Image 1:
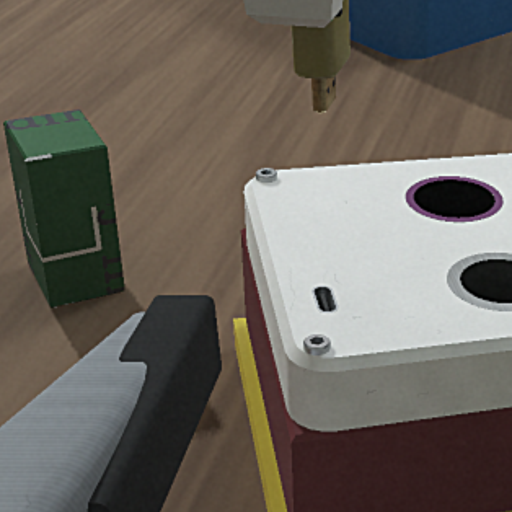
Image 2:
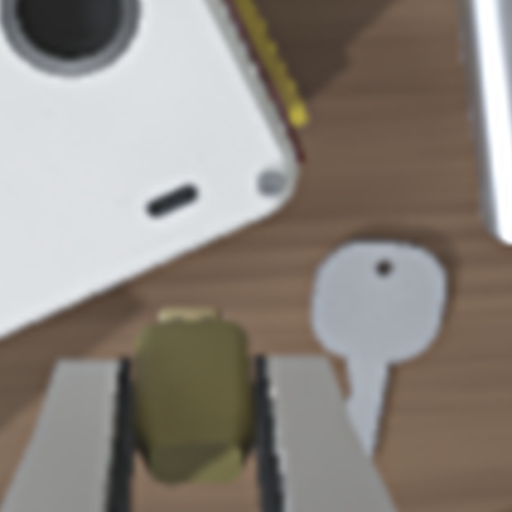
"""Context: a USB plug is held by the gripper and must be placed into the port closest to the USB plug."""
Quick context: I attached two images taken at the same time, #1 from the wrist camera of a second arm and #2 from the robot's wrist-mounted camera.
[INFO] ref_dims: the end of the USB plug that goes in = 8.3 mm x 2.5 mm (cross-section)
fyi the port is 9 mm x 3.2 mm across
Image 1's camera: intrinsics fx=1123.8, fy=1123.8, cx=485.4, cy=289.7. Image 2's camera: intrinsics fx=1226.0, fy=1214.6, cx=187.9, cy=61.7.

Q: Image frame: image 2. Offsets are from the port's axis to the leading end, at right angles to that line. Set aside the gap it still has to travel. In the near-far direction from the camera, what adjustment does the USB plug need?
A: Move it farther from the camera.

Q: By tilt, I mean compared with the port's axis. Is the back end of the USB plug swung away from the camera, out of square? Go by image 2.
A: Yes

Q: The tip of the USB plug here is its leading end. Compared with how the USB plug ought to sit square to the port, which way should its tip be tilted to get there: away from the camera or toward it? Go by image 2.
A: Away from the camera

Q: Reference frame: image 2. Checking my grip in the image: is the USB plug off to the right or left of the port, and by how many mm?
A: Right, 2 mm

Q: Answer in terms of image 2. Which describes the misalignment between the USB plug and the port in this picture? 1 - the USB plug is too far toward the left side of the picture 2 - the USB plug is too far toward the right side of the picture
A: 2

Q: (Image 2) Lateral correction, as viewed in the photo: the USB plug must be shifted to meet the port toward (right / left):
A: Left

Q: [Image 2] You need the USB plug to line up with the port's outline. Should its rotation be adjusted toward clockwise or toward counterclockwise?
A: It should be adjusted toward counterclockwise.

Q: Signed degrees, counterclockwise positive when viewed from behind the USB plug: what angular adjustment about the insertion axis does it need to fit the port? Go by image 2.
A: +25

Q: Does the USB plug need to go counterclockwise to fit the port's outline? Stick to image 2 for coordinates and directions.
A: Yes
